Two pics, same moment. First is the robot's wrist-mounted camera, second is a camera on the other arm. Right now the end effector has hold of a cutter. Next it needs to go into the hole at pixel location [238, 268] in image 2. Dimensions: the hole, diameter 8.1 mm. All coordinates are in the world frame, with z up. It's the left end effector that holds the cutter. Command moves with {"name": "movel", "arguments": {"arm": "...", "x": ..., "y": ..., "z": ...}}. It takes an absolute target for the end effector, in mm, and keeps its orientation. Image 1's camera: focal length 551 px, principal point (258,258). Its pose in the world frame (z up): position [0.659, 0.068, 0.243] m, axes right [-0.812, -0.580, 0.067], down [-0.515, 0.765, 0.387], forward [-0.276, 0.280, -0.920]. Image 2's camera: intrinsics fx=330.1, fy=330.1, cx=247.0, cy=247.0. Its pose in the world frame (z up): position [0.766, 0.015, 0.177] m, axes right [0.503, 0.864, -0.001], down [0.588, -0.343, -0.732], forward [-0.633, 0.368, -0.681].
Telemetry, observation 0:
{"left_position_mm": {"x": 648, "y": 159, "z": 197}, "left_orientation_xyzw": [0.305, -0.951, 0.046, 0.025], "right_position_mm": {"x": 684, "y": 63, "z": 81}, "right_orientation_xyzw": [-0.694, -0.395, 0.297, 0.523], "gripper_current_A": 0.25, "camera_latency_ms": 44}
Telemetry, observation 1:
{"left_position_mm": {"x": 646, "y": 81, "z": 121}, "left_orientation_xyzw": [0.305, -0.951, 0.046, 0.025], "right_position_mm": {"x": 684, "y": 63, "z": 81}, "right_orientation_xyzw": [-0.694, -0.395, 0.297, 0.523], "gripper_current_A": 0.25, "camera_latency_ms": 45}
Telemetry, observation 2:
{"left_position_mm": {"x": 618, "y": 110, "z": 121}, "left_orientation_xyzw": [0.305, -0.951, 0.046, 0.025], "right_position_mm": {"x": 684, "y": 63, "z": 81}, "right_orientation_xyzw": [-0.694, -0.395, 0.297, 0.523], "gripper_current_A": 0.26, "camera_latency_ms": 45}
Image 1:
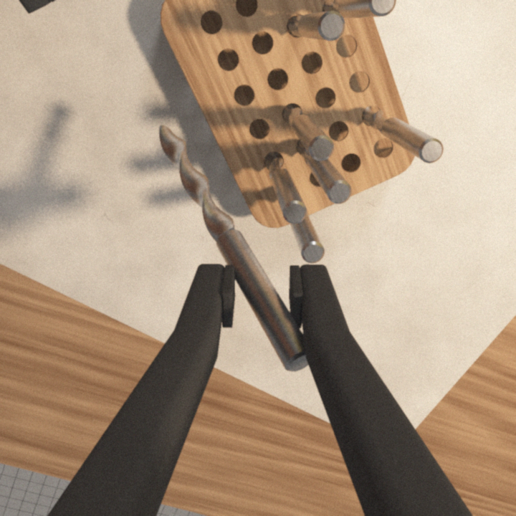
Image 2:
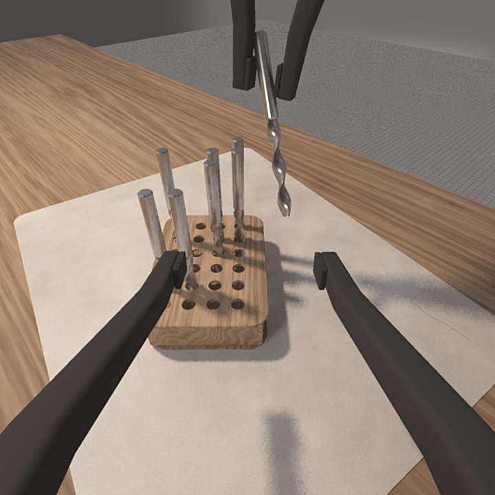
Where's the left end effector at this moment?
{"x": 618, "y": 110, "z": 121}
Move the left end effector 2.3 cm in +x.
{"name": "movel", "arguments": {"arm": "left", "x": 641, "y": 110, "z": 121}}
